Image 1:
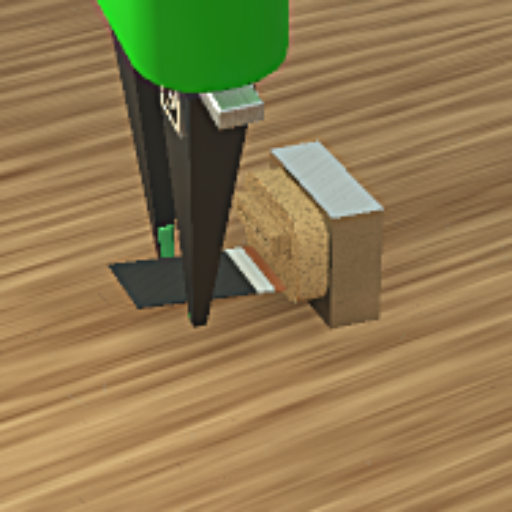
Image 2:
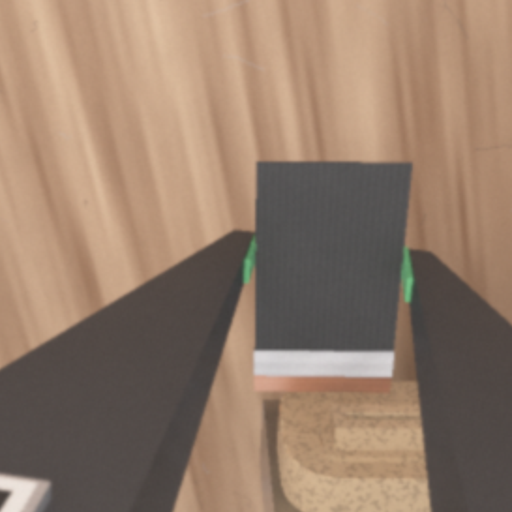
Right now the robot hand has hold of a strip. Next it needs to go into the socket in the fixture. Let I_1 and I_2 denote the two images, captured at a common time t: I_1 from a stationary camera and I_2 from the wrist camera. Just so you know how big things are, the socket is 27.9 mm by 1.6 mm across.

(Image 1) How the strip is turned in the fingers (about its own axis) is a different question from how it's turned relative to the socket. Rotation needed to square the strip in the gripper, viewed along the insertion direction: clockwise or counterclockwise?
Clockwise
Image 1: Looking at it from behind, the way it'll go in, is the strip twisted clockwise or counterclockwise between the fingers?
counterclockwise
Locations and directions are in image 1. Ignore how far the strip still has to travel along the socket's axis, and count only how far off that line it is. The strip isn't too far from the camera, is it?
No, it isn't.
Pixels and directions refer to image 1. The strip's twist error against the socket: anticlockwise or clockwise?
The twist error is clockwise.
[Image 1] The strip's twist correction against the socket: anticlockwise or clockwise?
The twist correction is anticlockwise.
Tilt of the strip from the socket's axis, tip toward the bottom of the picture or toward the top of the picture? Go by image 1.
Down
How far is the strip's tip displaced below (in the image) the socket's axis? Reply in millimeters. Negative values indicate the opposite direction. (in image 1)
15
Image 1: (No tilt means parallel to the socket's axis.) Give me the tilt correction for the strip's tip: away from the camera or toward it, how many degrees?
Toward the camera, 4.6°
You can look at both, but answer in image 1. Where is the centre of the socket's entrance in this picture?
(252, 224)
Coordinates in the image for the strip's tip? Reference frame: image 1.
(269, 268)
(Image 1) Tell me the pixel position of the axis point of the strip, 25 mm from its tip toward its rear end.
(198, 277)
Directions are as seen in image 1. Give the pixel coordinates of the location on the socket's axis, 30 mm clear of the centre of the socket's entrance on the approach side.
(166, 240)
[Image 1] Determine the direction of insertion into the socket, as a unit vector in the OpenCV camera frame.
[0.93, -0.22, 0.30]
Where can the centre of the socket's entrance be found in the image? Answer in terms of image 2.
(418, 416)
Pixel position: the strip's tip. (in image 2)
(321, 390)
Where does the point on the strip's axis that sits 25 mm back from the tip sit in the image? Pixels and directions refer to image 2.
(327, 286)
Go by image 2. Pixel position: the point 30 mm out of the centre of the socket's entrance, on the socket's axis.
(437, 280)
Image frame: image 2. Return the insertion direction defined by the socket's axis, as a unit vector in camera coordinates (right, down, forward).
[-0.03, 0.94, 0.35]
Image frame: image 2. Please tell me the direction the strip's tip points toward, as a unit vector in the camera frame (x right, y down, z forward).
[0.00, 0.90, 0.43]
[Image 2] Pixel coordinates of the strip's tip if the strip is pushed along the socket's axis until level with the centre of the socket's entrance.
(321, 395)
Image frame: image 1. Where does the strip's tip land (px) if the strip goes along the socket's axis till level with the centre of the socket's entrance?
(272, 267)
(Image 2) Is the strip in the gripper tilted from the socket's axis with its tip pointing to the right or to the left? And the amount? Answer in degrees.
1.0 degrees right
